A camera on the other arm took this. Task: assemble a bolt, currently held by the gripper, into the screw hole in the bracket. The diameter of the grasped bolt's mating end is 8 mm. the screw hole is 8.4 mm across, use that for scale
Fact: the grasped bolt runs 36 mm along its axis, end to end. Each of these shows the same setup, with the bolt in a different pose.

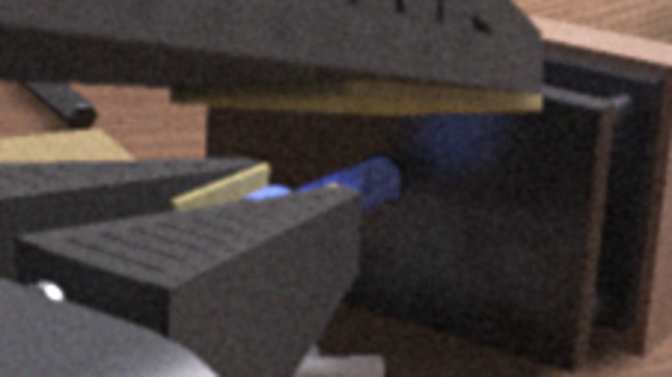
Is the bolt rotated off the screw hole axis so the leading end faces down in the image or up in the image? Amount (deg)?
0°
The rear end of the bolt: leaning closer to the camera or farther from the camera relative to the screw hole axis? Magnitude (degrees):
0°
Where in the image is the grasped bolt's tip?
[382, 178]
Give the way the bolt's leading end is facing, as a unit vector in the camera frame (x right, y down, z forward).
[0.48, -0.26, 0.84]

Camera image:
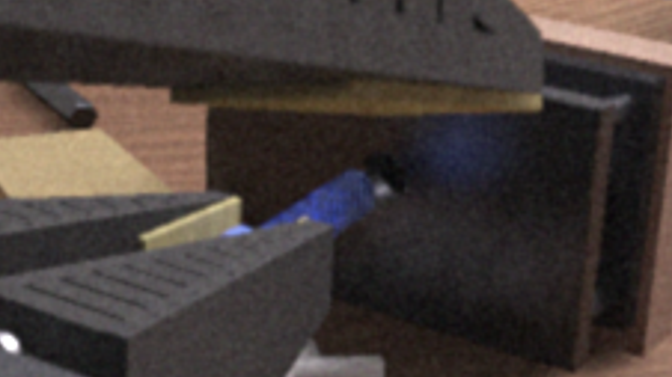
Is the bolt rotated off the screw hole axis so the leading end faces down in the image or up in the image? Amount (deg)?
6° up
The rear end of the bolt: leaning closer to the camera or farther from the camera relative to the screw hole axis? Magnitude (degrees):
5° farther
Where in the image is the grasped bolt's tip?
[358, 191]
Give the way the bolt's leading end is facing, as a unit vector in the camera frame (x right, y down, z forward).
[0.49, -0.39, 0.78]
